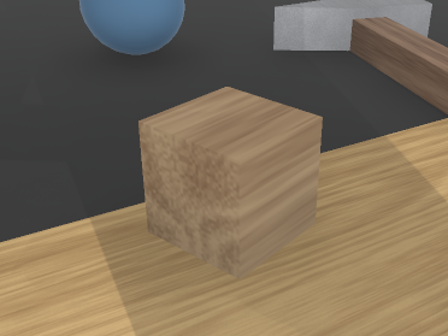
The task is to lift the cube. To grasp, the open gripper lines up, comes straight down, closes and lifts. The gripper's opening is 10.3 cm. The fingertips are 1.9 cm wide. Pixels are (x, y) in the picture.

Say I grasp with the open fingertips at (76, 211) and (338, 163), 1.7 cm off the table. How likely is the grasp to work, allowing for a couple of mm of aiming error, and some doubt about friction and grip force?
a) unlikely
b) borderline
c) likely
c
